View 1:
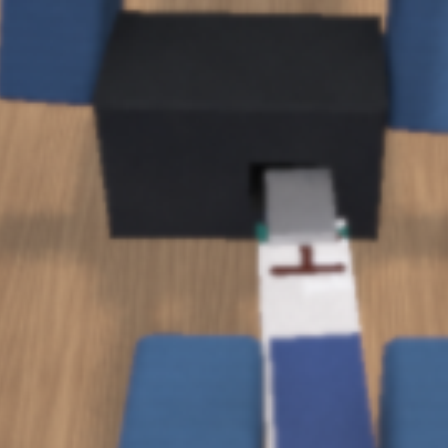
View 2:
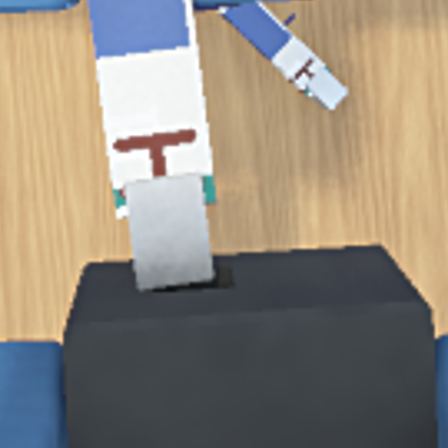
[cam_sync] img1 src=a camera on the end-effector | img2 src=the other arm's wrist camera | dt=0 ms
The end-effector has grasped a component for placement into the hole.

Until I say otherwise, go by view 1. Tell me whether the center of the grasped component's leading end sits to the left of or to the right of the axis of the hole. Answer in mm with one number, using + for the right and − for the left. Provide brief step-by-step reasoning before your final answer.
Tip at (297, 191), hole at (283, 188)
Gap along the axis ≈ 0.4 mm
Pushed straight in, it lands at (297, 189)
Its miss has a component of 14.4 px to the right
Scale that way ≈ 9.61 px/mm
Offset = 14.4 / 9.61 = 1.5 mm
=> +1.5
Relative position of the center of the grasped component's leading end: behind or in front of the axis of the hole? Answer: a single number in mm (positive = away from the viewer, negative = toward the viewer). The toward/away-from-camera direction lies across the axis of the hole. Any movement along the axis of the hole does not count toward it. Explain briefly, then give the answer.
View 1: tip at (297, 191), hole at (283, 188)
View 2: tip at (176, 274), hole at (193, 278)
Let g be the gap along the axis, d the offset away from view 1's camera, and s the offset to the right in view 1
s ≈ 1.5 mm
In view 1 it looks 0.3 mm out along the axis: 0.69 g + 0.72 d - 0.01 s = 0.3
In view 2 it looks 0.4 mm out along the axis: 0.96 g + 0.27 d = 0.4
Solving: g = 0.4 mm, d = 0.1 mm
=> +0.1
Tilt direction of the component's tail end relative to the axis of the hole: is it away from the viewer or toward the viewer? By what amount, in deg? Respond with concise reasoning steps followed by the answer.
If it were straight, the component would be seen about 44° from end-on
It's seen about 44° from end-on
Its tail end leans 44 - 44 = 0°
=> 0 degrees
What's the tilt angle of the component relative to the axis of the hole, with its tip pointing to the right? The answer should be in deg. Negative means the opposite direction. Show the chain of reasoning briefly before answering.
Tip at (297, 191)
20 mm back along its center line: (311, 349)
If it were straight, that would be at (292, 349)
The difference has a component of 18.7 px to the right
At about 11.22 px/mm, that's 18.7 / 11.22 = 1.7 mm
Its tail end leans asin(1.7 / 20) = 5° that way, so its tip points to the left
=> -5
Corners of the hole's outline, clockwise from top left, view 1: (248, 162), (317, 163), (316, 212), (250, 211)
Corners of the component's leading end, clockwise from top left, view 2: (140, 270), (211, 259), (214, 279), (138, 290)
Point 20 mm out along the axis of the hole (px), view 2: (183, 51)
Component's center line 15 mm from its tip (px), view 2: (154, 106)
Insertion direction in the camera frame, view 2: [0.04, 1.00, 0.05]
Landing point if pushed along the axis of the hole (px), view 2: (176, 279)
